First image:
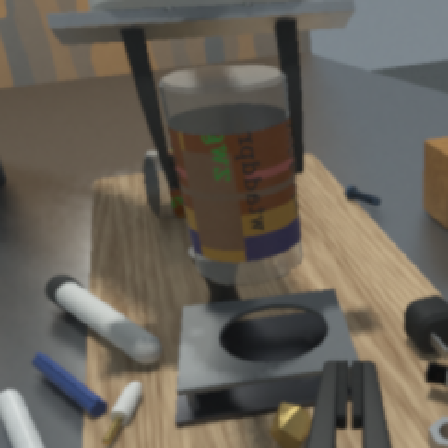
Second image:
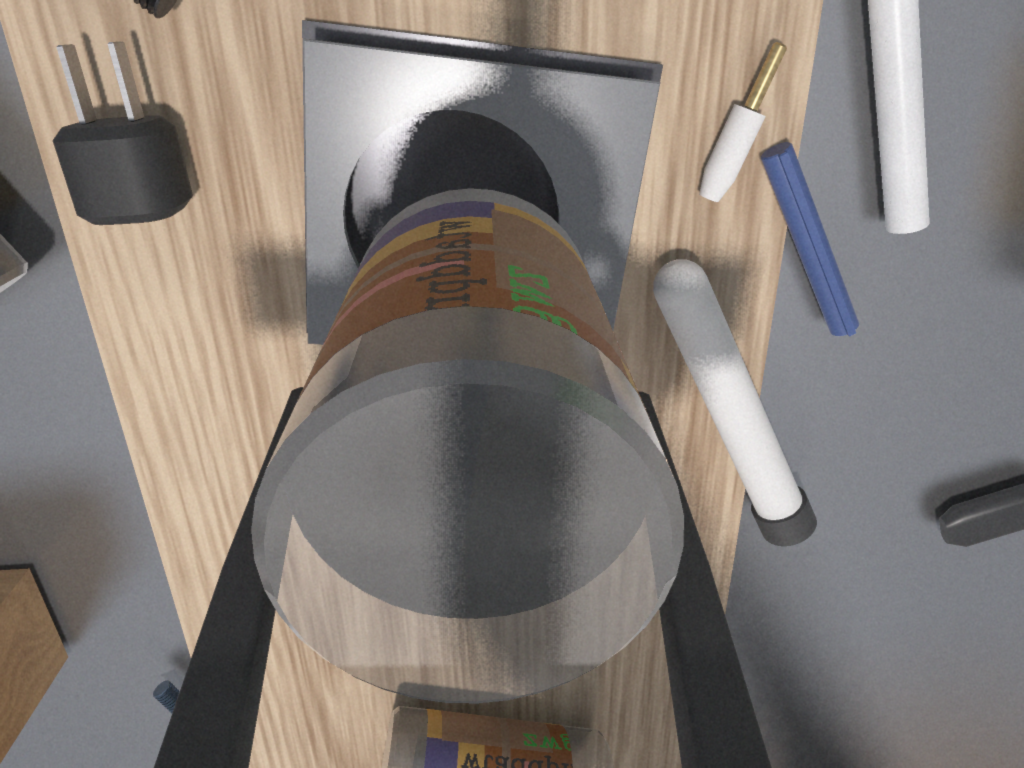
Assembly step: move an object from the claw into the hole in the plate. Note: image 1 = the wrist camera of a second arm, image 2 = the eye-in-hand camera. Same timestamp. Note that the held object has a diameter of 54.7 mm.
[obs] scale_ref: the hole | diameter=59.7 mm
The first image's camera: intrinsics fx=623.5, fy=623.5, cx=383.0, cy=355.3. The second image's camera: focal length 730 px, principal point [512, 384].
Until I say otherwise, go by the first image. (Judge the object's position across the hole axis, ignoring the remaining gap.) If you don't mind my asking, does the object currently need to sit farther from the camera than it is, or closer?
closer
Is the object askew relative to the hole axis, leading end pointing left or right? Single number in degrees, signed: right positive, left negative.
0
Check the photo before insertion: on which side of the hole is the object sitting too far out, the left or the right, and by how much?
The left, 7.1 mm
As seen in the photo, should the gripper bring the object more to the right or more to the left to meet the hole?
It should bring it more to the right.
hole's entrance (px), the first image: [274, 331]
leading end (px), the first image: [250, 262]
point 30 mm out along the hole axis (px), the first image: [267, 282]
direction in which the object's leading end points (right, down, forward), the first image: [0.02, 0.82, 0.57]
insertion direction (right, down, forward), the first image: [0.01, 0.82, 0.57]
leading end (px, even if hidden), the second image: [474, 304]
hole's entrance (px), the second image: [452, 224]
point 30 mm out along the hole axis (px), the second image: [447, 256]
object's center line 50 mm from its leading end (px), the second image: [472, 406]
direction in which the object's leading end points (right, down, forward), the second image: [-0.04, -0.46, 0.89]
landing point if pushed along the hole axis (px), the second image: [475, 255]
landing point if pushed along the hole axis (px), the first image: [260, 325]
